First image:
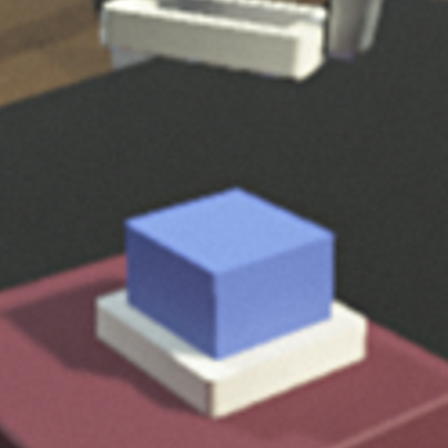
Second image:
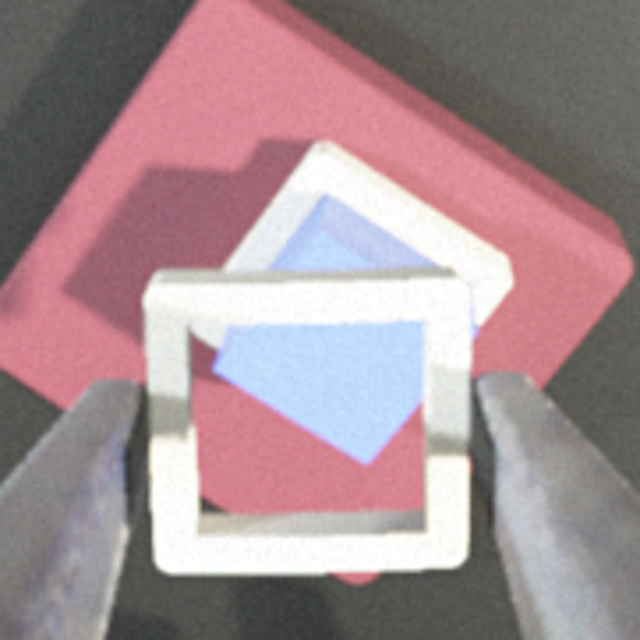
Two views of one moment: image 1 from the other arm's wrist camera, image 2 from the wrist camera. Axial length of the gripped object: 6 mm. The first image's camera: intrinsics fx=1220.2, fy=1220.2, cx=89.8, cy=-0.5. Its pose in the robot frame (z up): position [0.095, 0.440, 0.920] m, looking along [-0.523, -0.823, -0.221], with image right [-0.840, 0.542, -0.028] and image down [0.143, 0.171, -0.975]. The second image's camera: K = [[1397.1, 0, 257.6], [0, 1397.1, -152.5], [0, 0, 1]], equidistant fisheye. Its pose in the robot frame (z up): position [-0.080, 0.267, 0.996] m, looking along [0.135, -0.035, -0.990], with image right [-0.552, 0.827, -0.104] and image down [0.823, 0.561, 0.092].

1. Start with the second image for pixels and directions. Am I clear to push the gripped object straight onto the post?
Not yet. Tilt the gripped object's back end 4.0° left and 7.4° away from the camera, pivoting on its leading end. Turn it 35.4° clockwise, as seen from its back end. Shift the gripped object 3.0 mm right and 5.9 mm away from the camera. Then slide it straight on.
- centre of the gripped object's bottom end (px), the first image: (224, 48)
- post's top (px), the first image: (227, 228)
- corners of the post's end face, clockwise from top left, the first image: (125, 222), (237, 190), (333, 234), (215, 273)
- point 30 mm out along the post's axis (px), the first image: (226, 39)
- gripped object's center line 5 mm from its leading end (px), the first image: (227, 16)
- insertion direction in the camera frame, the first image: [0.03, 0.97, 0.22]
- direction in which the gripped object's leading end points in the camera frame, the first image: [-0.10, 0.99, 0.14]
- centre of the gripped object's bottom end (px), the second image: (308, 411)
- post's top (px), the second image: (344, 351)
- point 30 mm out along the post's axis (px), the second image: (329, 480)
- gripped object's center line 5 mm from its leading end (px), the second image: (309, 429)
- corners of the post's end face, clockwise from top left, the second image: (319, 230), (477, 331), (367, 464), (213, 369)
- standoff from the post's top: 26.8 mm
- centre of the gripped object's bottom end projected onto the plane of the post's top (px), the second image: (325, 304)
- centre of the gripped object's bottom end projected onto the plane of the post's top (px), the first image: (224, 211)
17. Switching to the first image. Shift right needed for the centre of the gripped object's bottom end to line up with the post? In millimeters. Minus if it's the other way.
0.4
